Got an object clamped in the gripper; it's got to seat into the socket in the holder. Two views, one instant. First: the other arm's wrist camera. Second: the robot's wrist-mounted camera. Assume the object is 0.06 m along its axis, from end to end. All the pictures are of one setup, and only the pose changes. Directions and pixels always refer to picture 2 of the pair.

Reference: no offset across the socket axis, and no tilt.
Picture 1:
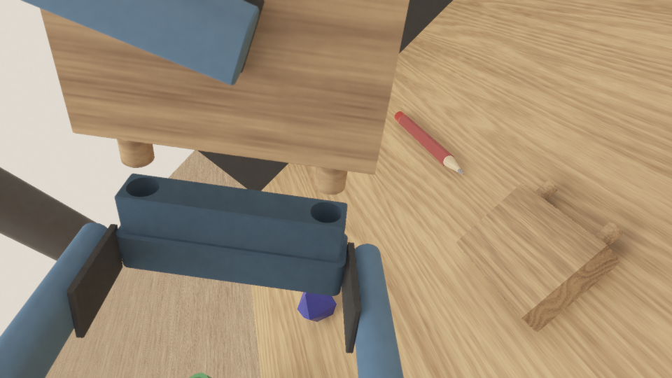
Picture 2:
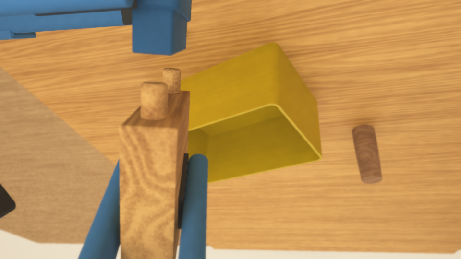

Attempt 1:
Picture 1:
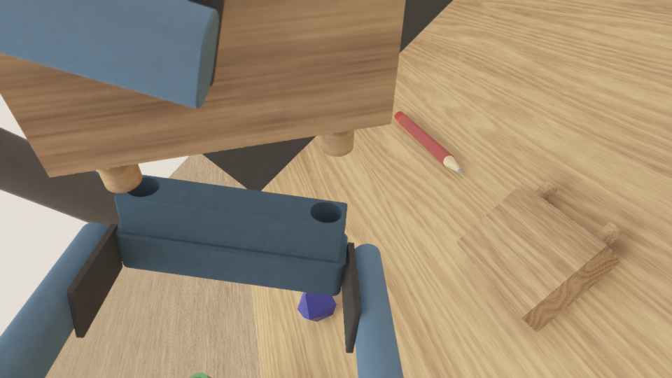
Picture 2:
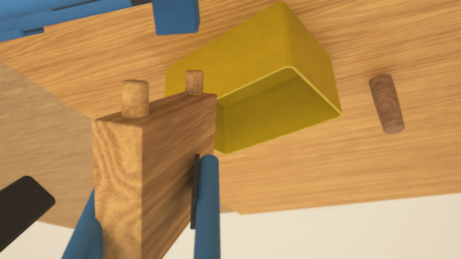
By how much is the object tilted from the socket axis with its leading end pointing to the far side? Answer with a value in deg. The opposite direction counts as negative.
+4

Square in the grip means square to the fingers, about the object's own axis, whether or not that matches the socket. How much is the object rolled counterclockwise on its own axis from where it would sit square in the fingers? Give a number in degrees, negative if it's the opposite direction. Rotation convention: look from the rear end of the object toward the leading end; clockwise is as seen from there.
+19

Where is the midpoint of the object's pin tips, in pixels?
[170, 74]

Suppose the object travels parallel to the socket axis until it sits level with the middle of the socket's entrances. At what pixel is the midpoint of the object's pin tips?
[165, 28]
